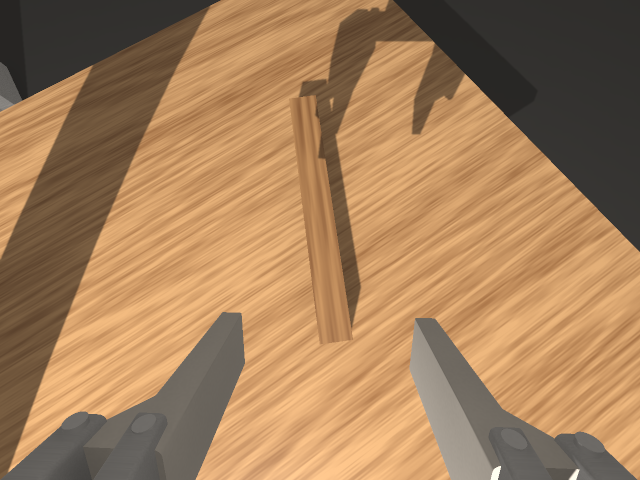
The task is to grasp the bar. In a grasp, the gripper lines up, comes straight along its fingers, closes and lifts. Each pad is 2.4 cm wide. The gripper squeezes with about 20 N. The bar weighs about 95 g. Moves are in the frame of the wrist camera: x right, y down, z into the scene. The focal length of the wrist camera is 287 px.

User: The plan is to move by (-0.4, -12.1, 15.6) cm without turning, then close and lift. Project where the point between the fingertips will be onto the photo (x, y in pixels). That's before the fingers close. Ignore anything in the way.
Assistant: (318, 153)

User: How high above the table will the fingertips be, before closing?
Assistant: 1.3 cm

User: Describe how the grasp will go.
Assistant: It's held firmly, and lifts cleanly.

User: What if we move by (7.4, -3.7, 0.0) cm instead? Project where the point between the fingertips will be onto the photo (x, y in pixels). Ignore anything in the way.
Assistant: (512, 247)

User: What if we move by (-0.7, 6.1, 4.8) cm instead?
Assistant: (312, 419)
